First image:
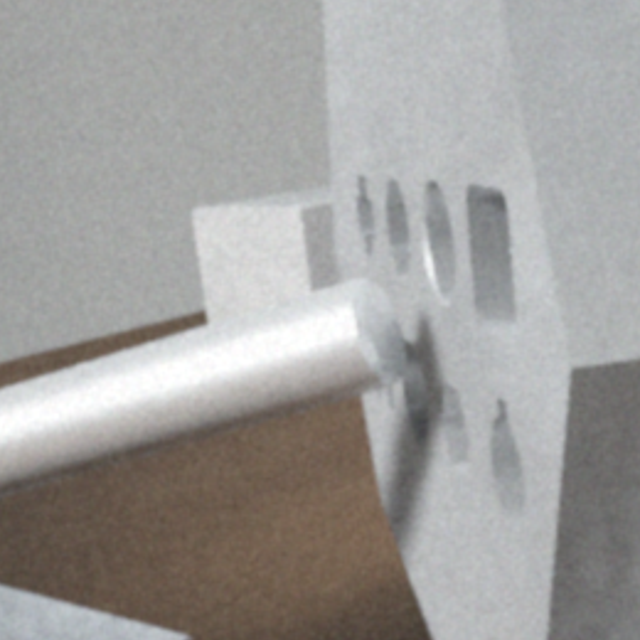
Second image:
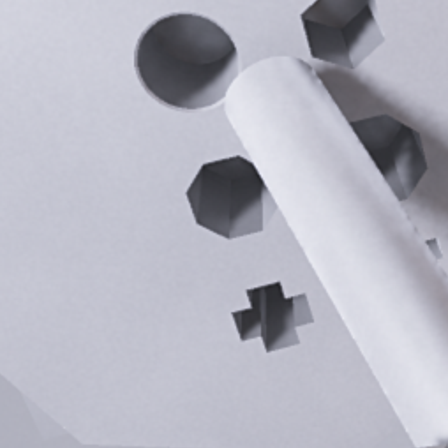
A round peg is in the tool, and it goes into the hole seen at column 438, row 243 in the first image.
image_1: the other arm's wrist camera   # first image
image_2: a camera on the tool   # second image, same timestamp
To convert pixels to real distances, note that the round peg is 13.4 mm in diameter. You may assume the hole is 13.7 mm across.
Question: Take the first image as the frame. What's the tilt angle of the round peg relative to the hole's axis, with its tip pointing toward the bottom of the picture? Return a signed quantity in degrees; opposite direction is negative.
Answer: -10
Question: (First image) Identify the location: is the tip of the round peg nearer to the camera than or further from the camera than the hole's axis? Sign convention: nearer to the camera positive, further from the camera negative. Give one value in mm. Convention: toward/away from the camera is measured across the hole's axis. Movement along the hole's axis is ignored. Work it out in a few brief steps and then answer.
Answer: The first image: tip at (385, 329), hole at (438, 243)
The second image: tip at (268, 90), hole at (188, 63)
Let g be the gap along the axis, d the offset away from the first image's camera, and s the offset downward in the first image
s ≈ 9.2 mm
In the first image it looks 7.5 mm out along the axis: 0.97 g + 0.24 d - 0.01 s = 7.5
In the second image it looks 1.1 mm out along the axis: 0.26 g + 0.78 d - 0.57 s = 1.1
Solving: g = 6.3 mm, d = 6.0 mm
Final answer: -6.0
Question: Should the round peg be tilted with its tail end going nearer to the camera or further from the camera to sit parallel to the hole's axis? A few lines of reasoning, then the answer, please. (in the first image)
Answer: If it were straight, the round peg would be seen about 79° from end-on
It's seen about 111° from end-on
Its tail end leans 111 - 79 = 32° further from the camera, so its tip points nearer to the camera
Final answer: nearer
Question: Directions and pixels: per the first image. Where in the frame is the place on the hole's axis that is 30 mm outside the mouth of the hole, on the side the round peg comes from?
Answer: (171, 272)
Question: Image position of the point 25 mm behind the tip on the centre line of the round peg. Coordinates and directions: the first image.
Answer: (205, 383)
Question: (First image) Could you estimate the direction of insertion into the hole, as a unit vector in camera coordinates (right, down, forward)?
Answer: [0.94, -0.16, 0.28]
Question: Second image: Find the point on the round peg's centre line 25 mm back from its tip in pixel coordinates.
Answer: (345, 215)
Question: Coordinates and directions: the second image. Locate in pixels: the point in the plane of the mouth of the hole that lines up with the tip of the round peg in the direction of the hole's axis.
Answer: (268, 77)
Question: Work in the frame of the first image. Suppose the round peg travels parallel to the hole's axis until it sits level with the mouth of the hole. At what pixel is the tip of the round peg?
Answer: (436, 323)
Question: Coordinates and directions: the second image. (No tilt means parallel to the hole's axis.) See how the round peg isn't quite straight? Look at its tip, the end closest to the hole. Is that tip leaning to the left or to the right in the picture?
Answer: Left
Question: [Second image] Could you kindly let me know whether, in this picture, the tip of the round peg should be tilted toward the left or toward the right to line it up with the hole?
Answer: The tip should be tilted toward the right.
